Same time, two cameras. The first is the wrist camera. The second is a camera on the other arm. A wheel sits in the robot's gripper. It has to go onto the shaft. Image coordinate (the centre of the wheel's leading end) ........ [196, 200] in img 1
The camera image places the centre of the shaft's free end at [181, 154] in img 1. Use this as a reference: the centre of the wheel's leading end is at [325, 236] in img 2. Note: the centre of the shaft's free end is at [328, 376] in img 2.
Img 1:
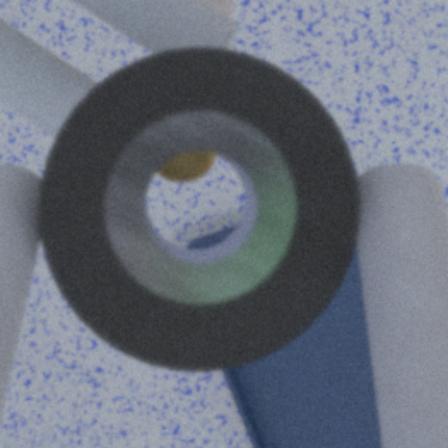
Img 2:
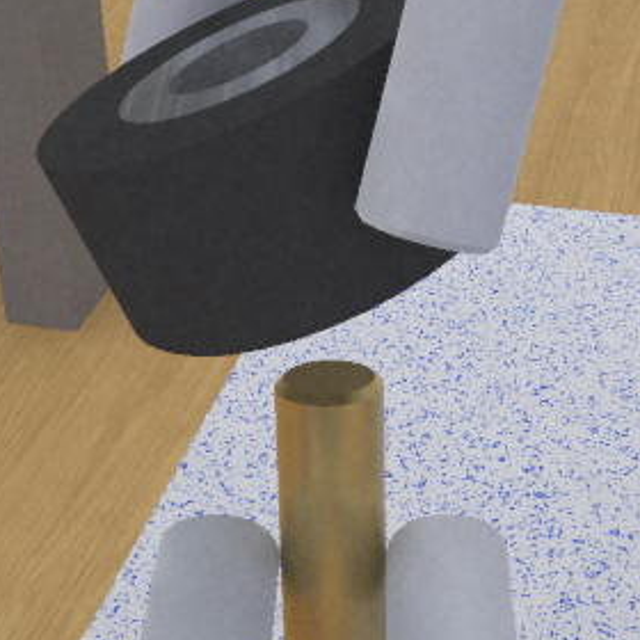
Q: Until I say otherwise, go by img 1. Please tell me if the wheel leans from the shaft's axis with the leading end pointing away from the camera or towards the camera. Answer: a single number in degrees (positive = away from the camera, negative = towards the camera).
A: 24

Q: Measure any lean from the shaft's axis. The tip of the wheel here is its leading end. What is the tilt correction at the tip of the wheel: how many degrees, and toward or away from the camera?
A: 24° toward the camera

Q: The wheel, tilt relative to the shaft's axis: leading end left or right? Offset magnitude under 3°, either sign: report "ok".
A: ok

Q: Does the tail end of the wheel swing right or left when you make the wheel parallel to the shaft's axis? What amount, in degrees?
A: 2° left

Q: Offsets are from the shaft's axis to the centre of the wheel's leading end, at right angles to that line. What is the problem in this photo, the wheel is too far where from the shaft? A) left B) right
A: B

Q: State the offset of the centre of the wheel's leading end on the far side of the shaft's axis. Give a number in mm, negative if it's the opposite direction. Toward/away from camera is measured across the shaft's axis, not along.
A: 1.0

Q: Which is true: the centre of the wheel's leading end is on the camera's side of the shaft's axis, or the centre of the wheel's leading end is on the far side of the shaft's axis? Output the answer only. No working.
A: Far side
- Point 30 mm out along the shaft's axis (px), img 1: [167, 256]
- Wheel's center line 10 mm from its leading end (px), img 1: [198, 203]
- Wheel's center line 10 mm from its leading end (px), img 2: [278, 139]
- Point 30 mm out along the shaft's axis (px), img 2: [320, 41]
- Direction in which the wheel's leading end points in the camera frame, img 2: [0.39, 0.82, 0.42]
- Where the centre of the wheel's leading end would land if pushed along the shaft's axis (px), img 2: [328, 364]
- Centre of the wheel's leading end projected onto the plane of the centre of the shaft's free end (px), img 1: [199, 162]

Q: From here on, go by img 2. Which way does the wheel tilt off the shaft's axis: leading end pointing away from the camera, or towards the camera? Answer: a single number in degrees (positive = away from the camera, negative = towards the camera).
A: 8

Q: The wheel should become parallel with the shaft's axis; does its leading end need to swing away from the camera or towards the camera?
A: Towards
